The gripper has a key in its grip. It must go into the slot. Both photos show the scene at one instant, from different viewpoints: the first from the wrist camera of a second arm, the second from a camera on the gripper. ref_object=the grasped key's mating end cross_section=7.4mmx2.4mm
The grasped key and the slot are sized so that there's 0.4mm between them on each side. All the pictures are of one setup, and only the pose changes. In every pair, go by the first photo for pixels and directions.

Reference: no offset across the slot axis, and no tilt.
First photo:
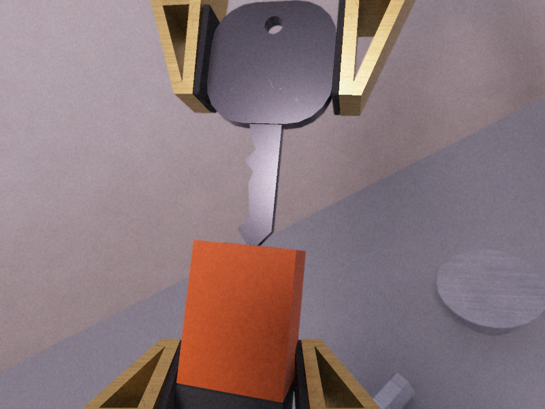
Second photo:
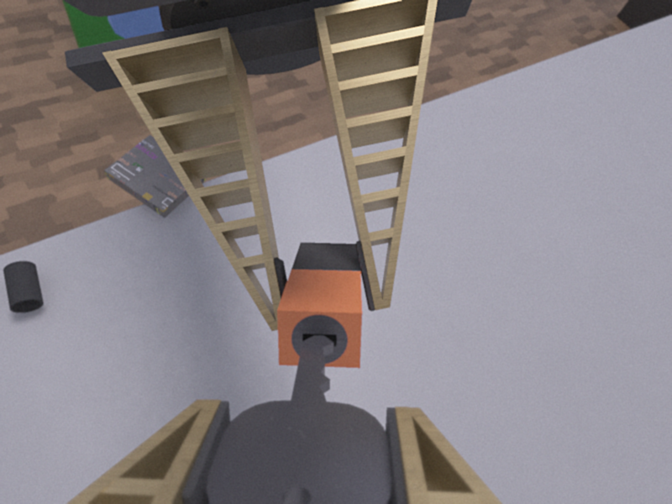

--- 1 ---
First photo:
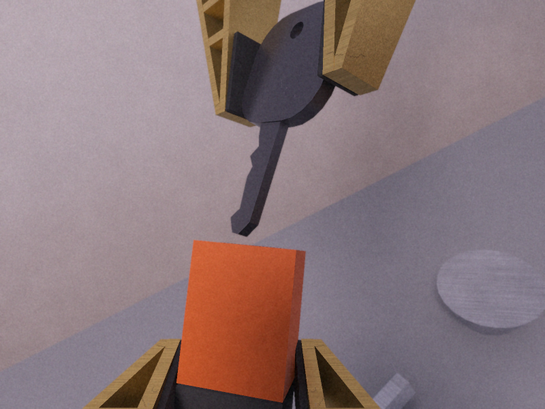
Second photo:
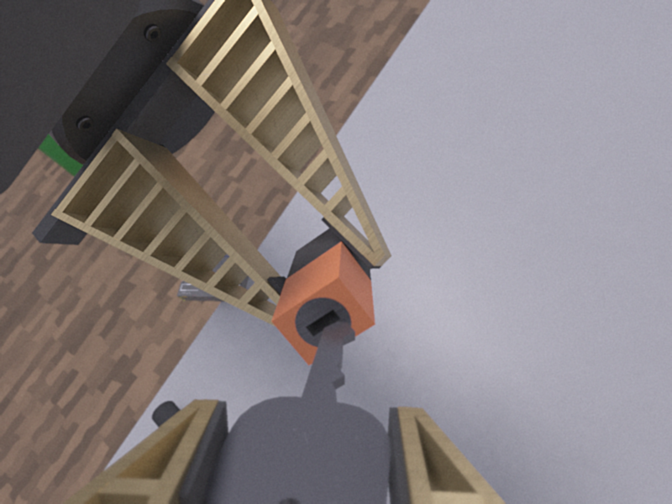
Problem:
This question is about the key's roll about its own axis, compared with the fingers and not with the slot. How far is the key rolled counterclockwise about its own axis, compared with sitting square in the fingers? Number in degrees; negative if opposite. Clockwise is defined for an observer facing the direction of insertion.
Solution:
+1
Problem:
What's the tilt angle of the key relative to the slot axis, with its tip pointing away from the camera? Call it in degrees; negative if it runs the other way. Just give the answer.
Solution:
+1
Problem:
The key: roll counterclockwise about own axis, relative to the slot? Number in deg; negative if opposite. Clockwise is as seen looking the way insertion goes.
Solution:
-37
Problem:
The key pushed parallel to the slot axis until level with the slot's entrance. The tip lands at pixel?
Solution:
(238, 244)
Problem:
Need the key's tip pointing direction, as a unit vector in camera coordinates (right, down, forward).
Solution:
[-0.29, 0.95, -0.10]
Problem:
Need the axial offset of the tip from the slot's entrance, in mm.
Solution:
2 mm

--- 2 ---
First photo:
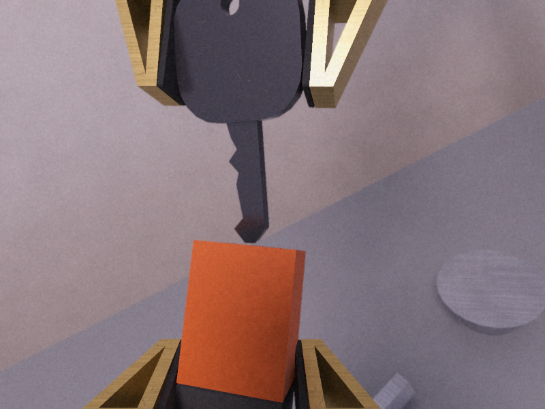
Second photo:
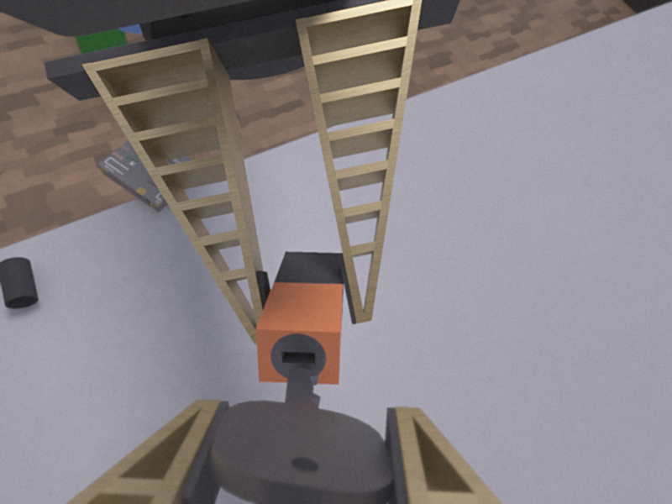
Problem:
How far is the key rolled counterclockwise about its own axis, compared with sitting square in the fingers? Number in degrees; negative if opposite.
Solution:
-10
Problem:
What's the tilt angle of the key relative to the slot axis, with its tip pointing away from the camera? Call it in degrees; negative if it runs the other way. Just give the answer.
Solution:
+17
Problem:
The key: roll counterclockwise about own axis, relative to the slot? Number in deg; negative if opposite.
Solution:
-11
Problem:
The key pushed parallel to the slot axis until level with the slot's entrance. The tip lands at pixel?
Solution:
(251, 245)
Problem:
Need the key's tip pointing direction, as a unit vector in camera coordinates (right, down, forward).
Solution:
[0.06, 0.98, 0.18]
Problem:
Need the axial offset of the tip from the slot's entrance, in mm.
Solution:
1 mm

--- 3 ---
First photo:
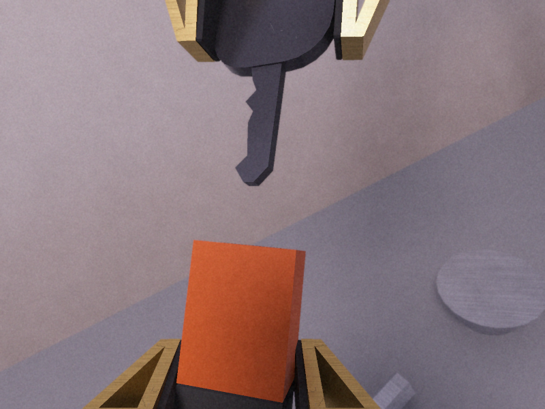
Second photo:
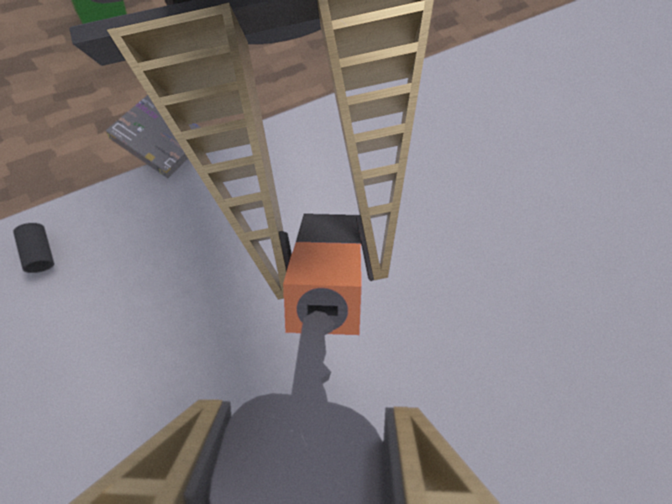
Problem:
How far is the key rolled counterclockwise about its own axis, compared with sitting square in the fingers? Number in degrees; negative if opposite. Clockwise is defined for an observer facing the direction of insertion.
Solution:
-13
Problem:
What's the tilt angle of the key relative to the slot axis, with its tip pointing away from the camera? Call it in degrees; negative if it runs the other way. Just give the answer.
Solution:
-7
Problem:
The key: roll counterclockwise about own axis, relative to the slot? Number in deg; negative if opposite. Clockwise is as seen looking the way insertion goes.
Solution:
-13
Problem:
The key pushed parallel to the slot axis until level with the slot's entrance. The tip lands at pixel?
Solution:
(244, 244)
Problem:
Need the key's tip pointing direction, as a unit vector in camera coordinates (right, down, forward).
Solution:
[-0.12, 0.96, -0.24]
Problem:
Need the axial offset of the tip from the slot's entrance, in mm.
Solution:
12 mm
